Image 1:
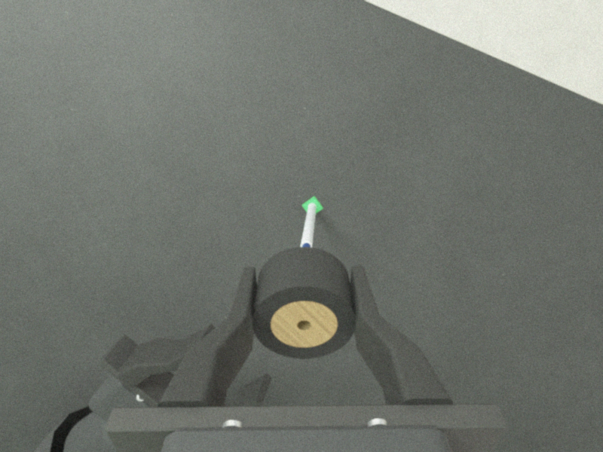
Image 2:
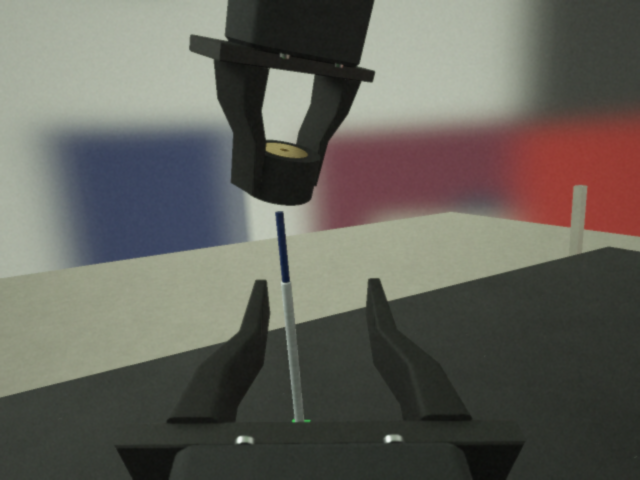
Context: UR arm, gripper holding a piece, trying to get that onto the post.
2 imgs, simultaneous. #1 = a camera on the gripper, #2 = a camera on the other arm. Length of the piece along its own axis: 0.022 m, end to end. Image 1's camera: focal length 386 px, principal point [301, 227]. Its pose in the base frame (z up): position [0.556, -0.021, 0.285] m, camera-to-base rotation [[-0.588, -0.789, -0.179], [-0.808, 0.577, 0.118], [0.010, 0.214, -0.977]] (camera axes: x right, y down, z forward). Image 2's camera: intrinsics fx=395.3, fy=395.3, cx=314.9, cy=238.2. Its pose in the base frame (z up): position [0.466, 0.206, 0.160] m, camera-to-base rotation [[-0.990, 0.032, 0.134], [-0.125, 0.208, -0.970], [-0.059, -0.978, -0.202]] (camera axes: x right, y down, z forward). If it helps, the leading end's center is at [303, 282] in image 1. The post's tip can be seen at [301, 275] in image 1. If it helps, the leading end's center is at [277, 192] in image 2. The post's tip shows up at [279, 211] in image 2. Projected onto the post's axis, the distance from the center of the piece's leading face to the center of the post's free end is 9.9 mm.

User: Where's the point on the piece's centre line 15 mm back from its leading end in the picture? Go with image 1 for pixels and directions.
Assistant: [303, 310]
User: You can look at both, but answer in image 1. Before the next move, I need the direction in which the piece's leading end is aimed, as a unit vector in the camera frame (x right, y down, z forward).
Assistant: [0.00, -0.55, 0.83]
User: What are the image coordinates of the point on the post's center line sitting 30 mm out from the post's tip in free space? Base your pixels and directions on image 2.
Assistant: [273, 152]
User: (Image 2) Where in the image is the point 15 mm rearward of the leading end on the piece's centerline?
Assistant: [282, 163]
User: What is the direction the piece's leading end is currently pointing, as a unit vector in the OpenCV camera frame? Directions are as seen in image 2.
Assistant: [-0.20, 0.88, 0.44]
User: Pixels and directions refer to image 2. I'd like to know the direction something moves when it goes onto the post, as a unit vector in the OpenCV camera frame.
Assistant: [0.07, 0.96, 0.28]
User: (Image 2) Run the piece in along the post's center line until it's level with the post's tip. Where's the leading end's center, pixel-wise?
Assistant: [279, 211]
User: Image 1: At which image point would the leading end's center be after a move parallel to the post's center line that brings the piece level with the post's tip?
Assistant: [304, 272]
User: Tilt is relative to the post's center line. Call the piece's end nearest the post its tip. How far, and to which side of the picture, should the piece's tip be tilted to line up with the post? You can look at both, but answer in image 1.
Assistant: 6° to the right
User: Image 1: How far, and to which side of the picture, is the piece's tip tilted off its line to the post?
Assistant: 6° to the left
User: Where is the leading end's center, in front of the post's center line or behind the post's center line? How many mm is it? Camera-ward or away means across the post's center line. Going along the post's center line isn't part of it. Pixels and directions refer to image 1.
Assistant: In front, 1.4 mm
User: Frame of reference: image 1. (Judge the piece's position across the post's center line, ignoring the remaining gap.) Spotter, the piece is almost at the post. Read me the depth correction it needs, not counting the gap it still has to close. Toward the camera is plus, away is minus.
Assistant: -1.4 mm
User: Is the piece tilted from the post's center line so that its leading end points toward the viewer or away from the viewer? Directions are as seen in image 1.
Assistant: Toward
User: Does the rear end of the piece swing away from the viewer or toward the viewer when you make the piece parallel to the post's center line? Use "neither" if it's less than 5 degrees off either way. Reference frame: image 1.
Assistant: Toward
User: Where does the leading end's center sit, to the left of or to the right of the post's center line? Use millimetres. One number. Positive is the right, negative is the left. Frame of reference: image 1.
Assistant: 1.0
